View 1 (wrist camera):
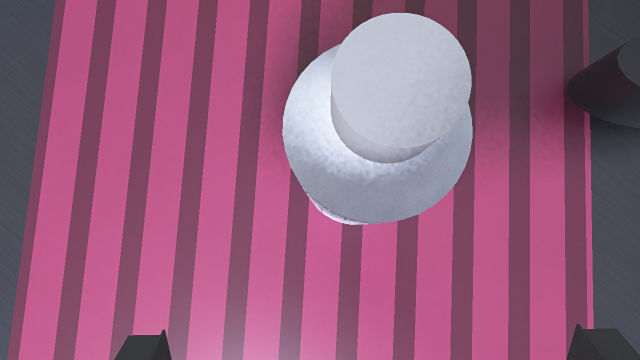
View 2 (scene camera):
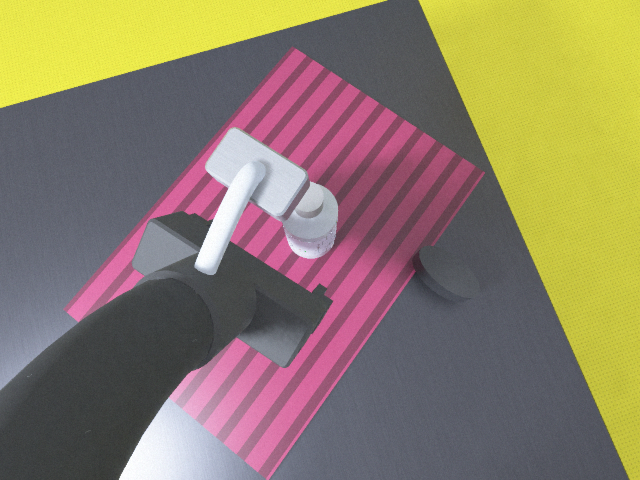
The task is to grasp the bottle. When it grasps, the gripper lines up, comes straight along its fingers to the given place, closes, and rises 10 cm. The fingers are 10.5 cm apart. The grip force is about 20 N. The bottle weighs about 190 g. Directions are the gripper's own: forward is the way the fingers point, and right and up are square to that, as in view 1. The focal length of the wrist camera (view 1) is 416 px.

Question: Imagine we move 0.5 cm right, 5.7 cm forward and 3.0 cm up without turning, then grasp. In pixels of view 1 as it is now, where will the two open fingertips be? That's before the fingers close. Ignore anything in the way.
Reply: [225, 171] and [515, 165]

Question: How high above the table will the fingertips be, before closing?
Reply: 6.7 cm

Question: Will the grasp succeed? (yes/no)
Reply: yes

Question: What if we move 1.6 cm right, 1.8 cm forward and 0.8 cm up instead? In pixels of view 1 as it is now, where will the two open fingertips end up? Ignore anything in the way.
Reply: [241, 288] and [596, 283]

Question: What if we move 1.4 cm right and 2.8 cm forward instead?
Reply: [243, 289] and [566, 284]

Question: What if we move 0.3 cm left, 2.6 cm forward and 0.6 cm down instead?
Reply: [191, 307] and [510, 303]

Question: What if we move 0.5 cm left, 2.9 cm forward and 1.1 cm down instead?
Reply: [190, 315] and [499, 310]

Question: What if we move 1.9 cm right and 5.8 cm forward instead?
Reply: [268, 240] and [537, 235]
